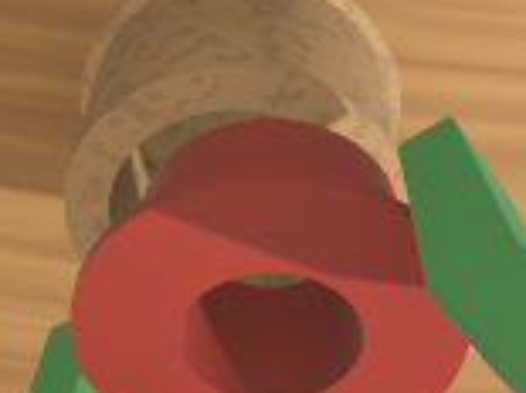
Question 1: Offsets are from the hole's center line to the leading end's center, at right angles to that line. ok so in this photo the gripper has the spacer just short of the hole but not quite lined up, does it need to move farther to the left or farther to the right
farther to the left

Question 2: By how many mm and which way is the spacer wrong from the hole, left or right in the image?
3.9 mm right

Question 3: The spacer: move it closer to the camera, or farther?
Farther

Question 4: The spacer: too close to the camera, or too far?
Too close

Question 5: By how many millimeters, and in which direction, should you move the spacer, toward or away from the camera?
2.8 mm away from the camera
